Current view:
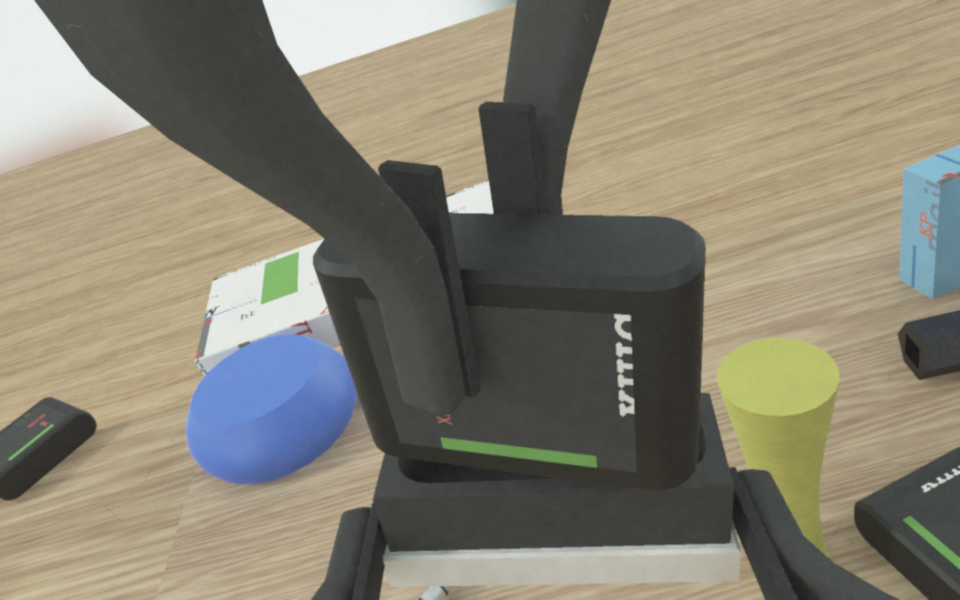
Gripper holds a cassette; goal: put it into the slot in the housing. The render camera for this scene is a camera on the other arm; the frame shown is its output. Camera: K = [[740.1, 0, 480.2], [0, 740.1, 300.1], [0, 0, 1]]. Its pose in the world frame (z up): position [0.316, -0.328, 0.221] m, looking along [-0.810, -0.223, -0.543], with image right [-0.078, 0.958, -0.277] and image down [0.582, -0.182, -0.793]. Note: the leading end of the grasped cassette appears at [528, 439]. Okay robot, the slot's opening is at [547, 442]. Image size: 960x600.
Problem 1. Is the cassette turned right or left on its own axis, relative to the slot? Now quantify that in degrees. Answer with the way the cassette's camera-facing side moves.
Left, 12.3°
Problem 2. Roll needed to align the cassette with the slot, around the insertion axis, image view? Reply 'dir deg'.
ccw 12.3
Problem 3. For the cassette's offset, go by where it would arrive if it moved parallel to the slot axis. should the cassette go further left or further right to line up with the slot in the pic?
further right
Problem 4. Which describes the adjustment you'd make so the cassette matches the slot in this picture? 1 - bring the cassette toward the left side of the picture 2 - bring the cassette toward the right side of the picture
2
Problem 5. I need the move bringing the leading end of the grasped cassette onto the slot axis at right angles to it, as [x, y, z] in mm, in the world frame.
[-7.5, 2.2, -0.5]
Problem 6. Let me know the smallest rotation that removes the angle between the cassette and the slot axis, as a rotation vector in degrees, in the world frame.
[0, -3, 0]
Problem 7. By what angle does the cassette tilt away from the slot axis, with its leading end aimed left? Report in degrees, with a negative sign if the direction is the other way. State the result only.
-0.5
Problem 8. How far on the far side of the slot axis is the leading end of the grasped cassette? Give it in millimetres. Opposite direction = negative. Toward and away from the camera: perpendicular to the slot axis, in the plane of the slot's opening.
-7
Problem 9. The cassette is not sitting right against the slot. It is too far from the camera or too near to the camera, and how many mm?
Too near to the camera, by 7 mm.
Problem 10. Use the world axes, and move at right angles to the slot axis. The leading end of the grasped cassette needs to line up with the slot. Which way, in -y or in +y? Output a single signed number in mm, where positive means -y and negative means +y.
-2
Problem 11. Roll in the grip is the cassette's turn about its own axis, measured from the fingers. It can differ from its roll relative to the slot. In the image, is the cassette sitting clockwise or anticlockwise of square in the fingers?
anticlockwise
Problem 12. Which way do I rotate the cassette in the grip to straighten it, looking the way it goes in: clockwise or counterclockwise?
clockwise
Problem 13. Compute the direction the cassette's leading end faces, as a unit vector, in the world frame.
[-0.02, -0.13, -0.99]
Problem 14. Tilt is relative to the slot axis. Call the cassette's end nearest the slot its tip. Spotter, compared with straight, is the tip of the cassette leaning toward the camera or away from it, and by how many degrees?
Away from the camera, 2.7°
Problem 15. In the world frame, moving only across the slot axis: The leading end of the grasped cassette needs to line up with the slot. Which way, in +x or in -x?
-x
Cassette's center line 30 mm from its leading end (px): [505, 296]
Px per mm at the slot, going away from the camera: 3.9
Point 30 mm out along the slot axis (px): [529, 308]
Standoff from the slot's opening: 8 mm
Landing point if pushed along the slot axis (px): [533, 474]
